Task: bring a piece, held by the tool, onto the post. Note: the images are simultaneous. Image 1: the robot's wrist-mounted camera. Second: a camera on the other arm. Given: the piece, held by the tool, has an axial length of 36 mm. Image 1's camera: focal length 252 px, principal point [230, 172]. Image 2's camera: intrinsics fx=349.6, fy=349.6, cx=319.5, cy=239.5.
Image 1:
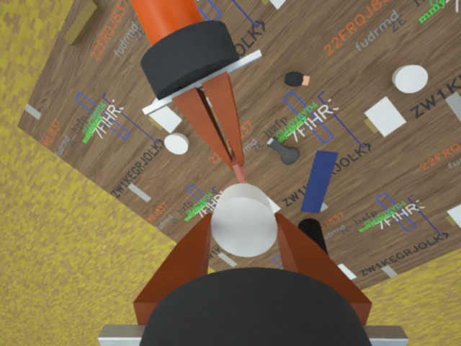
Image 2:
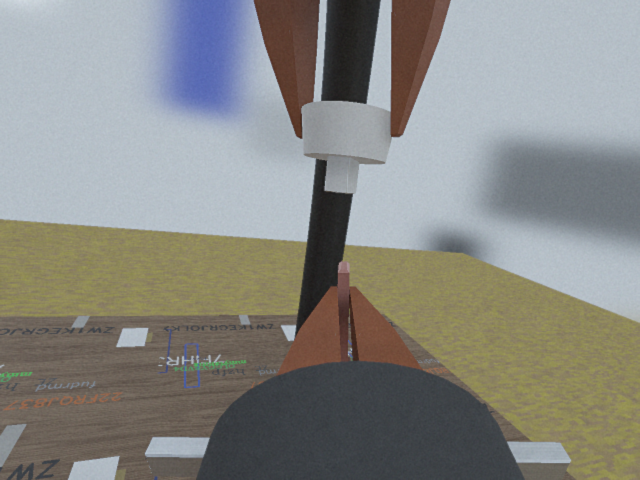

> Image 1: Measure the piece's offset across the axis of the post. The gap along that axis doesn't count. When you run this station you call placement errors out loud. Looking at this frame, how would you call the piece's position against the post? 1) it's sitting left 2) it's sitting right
2
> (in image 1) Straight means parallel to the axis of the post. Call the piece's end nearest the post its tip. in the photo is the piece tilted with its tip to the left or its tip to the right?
right
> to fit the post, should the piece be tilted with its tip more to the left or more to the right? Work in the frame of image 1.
left
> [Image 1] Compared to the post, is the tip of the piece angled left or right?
Right.
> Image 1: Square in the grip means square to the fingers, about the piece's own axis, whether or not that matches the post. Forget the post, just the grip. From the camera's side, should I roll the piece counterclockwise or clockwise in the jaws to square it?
clockwise
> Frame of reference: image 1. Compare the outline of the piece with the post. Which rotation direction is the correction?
Counterclockwise
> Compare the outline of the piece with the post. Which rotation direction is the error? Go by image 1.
Clockwise
